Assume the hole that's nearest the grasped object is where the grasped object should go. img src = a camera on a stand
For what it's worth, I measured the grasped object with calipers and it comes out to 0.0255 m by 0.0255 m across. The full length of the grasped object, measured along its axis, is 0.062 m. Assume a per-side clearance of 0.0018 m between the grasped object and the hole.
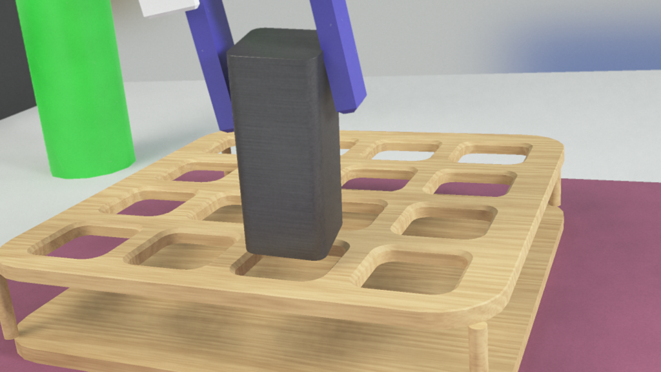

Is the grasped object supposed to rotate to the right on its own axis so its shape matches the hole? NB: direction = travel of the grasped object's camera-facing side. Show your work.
Across its tip, its midline runs from (256, 231) to (335, 239)
Matched to the hole, that would run from (258, 229) to (333, 242)
So it's rolled about 6° to the right
=> No

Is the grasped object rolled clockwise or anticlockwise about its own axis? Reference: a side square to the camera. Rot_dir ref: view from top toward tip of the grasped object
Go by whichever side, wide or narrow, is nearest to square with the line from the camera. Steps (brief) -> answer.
Across its tip, its midline runs from (256, 231) to (335, 239)
Square to the camera, that would run from (254, 238) to (336, 232)
So it's rolled about 19° clockwise
=> Clockwise

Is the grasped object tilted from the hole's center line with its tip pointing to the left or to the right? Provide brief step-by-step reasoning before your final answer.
Tip at (295, 235)
50 mm back along its center line: (285, 83)
If it were straight, that would be at (279, 75)
The difference has a component of 5.1 px to the right
At about 3.51 px/mm, that's 5.1 / 3.51 = 1.5 mm
Its top leans asin(1.5 / 50) = 2° that way, so its tip points to the left
=> Left

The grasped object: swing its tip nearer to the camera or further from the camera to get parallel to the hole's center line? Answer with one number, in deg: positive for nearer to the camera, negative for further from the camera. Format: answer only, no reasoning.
10
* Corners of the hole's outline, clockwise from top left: (227, 272), (269, 235), (350, 242), (315, 280)
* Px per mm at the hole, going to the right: 3.2
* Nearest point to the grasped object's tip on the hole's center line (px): (288, 236)
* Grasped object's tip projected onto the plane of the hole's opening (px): (297, 256)
